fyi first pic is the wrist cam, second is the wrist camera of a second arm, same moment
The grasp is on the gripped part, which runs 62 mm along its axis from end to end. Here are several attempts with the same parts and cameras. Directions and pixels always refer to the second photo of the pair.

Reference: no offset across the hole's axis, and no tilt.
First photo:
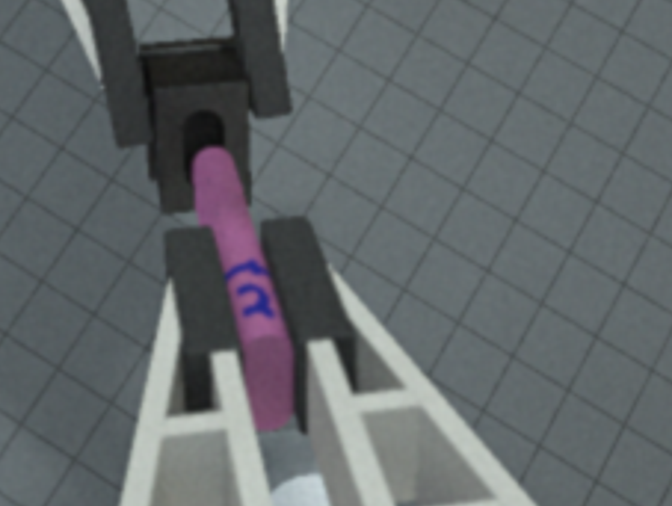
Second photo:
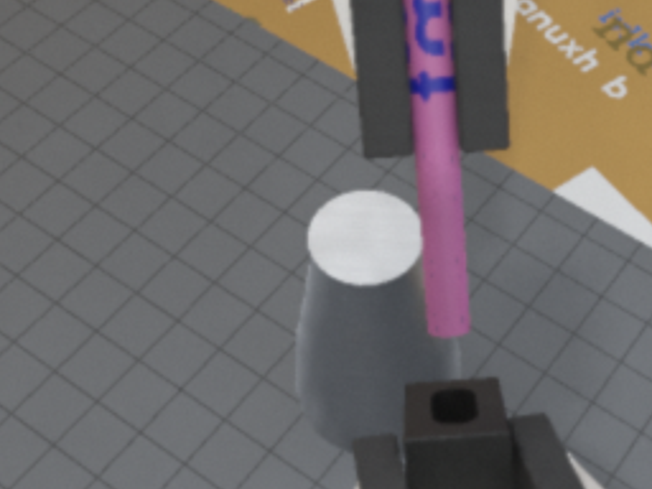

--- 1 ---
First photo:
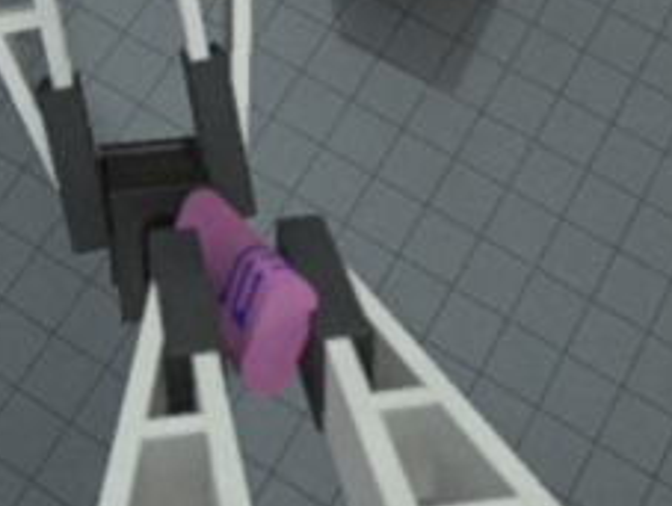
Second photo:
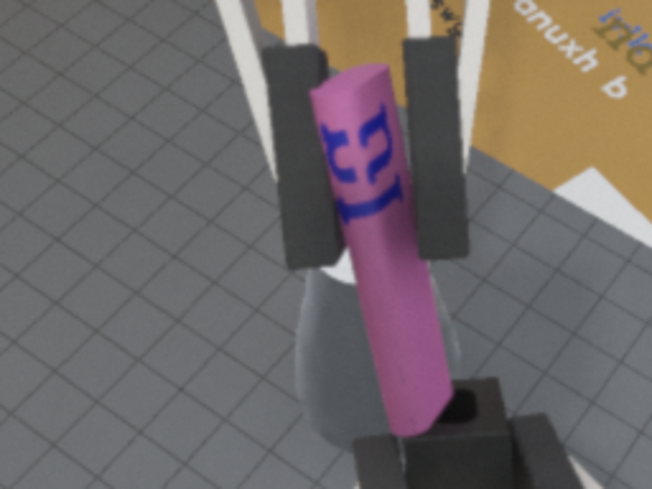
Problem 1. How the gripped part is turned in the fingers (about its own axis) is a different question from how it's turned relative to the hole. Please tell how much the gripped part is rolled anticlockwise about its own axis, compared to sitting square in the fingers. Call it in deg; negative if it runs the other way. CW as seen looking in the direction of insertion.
-26

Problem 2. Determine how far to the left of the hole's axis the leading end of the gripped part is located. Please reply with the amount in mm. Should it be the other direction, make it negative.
6.1

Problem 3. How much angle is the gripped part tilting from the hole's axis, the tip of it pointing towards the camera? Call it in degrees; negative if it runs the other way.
-10

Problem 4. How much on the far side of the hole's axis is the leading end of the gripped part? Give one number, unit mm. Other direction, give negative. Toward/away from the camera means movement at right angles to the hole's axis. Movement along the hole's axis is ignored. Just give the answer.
-5.6

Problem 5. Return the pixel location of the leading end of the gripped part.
[422, 409]

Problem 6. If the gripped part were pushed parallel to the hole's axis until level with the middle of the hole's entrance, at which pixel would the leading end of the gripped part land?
[422, 418]

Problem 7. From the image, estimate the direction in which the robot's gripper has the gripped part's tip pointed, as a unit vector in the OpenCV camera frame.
[0.15, 0.85, 0.50]

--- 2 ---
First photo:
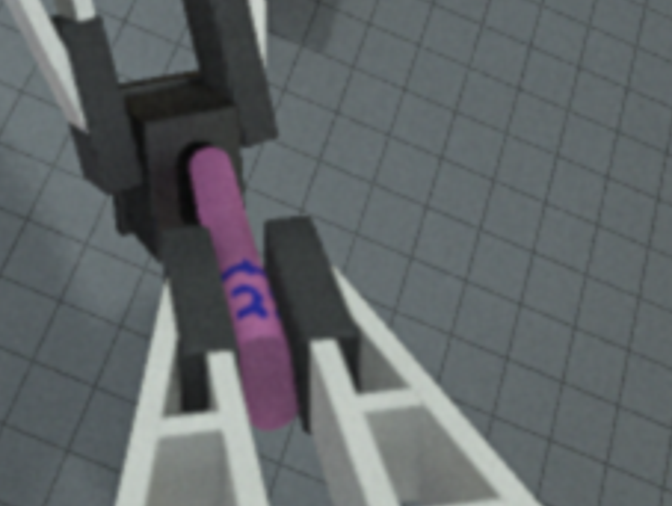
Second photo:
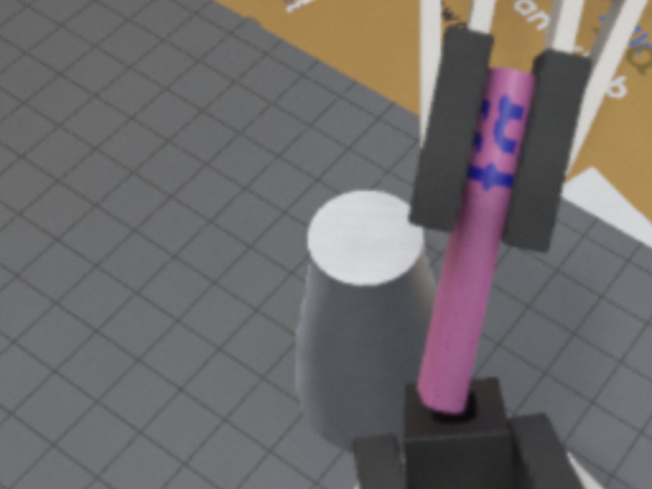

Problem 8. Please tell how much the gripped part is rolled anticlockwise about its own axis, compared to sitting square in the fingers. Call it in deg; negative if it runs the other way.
7

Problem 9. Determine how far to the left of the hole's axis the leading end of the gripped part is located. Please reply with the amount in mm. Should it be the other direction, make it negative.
2.6

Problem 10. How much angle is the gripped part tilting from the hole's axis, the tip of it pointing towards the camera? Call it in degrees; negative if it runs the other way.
6

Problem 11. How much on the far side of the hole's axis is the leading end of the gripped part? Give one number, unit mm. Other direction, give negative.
0.5

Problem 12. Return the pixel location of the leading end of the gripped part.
[439, 397]

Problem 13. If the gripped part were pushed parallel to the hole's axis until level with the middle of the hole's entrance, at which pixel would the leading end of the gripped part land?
[440, 405]

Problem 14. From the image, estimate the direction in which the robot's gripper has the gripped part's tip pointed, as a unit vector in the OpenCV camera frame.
[-0.21, 0.95, 0.22]

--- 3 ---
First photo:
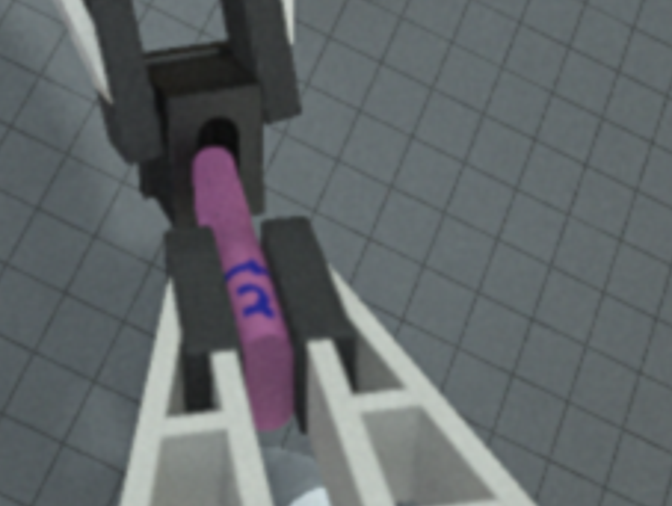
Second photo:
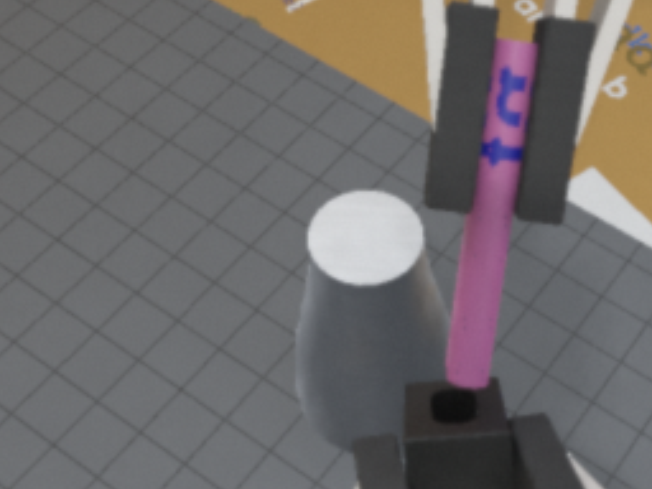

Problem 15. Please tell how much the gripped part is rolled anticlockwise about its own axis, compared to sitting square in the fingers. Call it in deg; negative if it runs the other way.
0

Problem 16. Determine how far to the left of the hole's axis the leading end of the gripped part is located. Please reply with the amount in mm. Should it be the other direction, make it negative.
-2.8

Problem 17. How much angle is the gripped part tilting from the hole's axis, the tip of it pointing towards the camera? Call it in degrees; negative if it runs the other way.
1

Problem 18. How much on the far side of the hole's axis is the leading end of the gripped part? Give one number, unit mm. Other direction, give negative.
3.2

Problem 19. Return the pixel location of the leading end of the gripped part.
[466, 372]

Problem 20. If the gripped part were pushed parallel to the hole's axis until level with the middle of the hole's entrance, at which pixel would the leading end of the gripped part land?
[467, 398]

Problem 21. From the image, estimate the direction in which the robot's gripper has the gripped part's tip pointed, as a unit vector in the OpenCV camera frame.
[-0.14, 0.94, 0.31]

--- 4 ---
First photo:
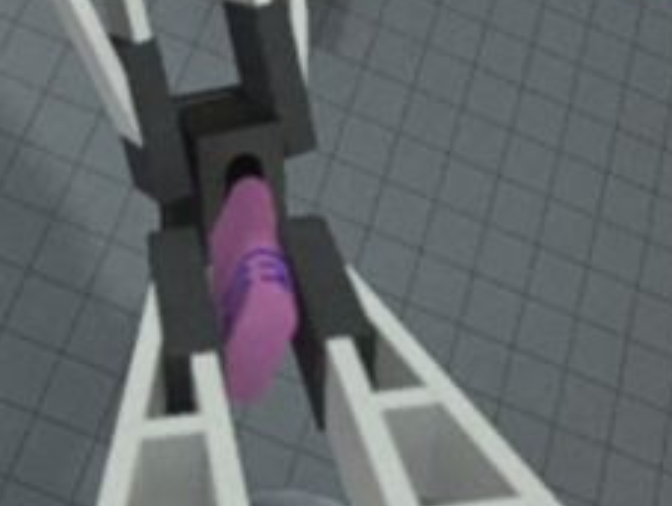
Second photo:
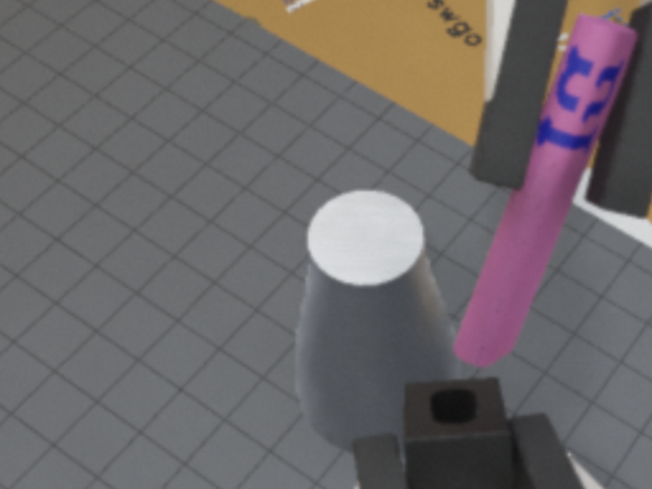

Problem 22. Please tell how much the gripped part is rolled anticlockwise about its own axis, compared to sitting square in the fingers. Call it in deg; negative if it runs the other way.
-27

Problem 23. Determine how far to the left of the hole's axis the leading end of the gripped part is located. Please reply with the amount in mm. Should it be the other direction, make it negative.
-6.3

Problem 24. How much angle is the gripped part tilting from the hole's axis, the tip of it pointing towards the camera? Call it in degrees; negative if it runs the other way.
-8

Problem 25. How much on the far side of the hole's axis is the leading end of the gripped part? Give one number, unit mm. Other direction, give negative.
-0.5

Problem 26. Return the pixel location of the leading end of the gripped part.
[483, 348]

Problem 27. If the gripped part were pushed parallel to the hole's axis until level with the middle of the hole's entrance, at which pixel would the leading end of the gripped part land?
[486, 404]

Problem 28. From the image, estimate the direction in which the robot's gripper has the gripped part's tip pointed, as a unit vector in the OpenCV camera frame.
[-0.33, 0.84, 0.42]

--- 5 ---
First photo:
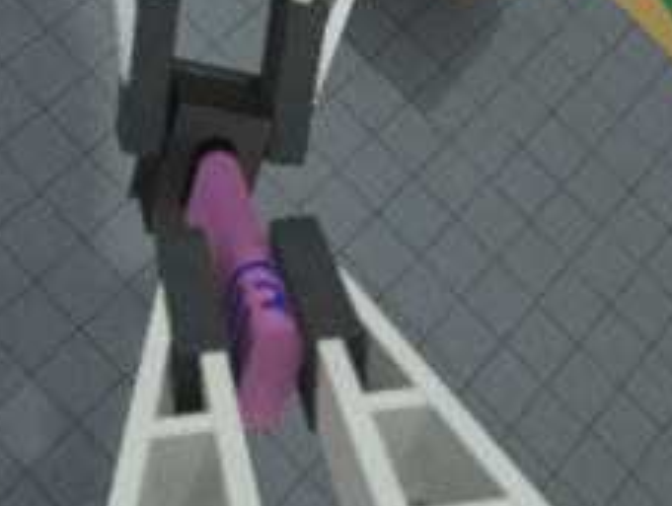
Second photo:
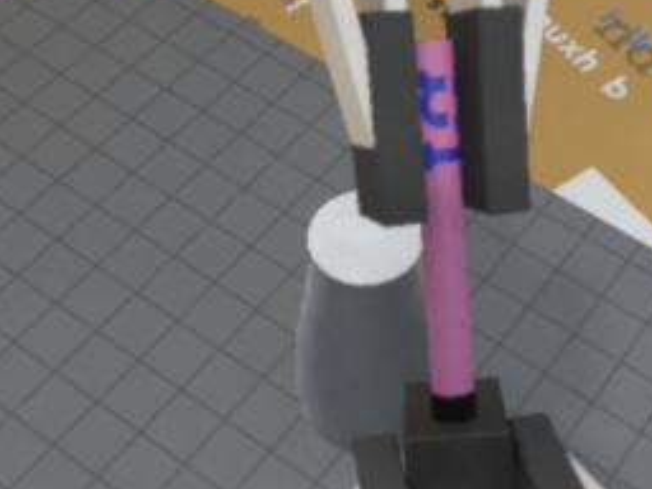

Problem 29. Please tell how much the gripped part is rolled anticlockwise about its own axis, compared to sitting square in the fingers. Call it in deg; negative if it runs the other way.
-18

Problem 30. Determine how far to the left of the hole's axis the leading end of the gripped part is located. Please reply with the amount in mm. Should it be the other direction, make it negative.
0.0

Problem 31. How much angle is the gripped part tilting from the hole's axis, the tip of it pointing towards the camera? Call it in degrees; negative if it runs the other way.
0

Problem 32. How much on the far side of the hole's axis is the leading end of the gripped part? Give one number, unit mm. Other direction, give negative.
0.4

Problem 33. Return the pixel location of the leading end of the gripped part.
[452, 379]

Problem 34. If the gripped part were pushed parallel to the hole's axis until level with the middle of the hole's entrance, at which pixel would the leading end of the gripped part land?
[453, 404]

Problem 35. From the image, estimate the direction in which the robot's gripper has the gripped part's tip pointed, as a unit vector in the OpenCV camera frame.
[0.06, 0.94, 0.34]
